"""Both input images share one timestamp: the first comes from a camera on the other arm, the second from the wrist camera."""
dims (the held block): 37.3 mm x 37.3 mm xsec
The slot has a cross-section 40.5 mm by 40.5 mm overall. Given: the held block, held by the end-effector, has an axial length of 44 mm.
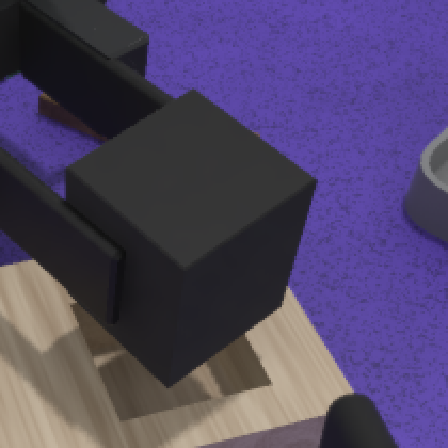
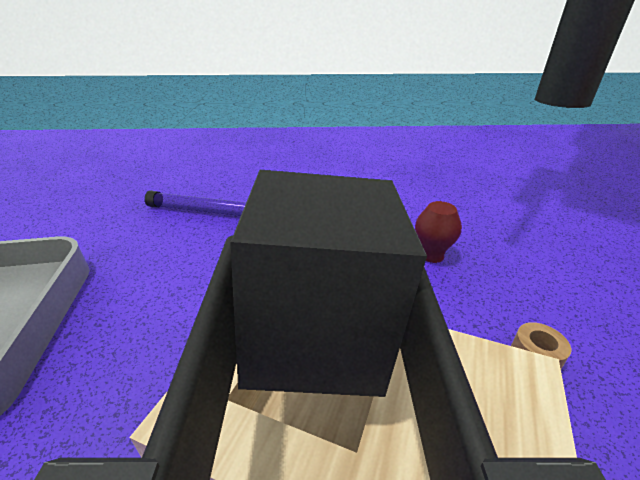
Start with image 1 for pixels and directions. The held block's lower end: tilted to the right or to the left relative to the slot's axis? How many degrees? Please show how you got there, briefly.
Lower end at (172, 300)
30 mm back along its center line: (183, 218)
If it were straight, that would be at (187, 209)
The difference has a component of 2.8 px to the left
At about 4.53 px/mm, that's 2.8 / 4.53 = 0.6 mm
Its rear end leans asin(0.6 / 30) = 1° that way, so its lower end points to the right
=> 1° right
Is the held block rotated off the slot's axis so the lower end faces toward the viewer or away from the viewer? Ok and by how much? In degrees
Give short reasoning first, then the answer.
If it were straight, the held block would be seen about 43° from end-on
It's seen about 38° from end-on
Its rear end leans 43 - 38 = 5° toward the viewer, so its lower end points away from the viewer
=> 5° away
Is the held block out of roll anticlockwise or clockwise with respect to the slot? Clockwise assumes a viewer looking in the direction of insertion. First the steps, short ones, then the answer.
Across its lower end, its midline runs from (124, 257) to (224, 346)
Matched to the slot, that would run from (147, 247) to (199, 358)
So it's rolled about 22° anticlockwise
=> Anticlockwise
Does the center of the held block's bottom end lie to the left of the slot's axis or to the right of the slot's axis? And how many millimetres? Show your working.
Lower end at (172, 300), slot at (167, 343)
Gap along the axis ≈ 15.0 mm
Pushed straight in, it lands at (166, 340)
Its miss has a component of 2.1 px to the left
Scale that way ≈ 3.89 px/mm
Offset = 2.1 / 3.89 = 0.5 mm
=> 0.5 mm left
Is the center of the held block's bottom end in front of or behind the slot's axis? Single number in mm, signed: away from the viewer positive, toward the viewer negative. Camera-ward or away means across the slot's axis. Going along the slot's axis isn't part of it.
0.9
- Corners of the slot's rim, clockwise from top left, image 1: (69, 304), (210, 272), (273, 384), (120, 421)
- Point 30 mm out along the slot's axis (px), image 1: (181, 260)
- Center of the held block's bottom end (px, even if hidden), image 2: (313, 338)
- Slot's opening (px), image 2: (314, 367)
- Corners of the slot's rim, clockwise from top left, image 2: (286, 308), (390, 339), (356, 452), (226, 399)
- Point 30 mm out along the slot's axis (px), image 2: (314, 299)
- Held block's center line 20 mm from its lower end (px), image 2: (319, 285)
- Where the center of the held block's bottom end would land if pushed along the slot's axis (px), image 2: (313, 369)
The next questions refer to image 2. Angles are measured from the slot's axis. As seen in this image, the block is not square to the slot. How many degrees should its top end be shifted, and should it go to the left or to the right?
5 degrees, to the left
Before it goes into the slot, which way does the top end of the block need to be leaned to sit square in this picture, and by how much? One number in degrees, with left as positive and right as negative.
5°
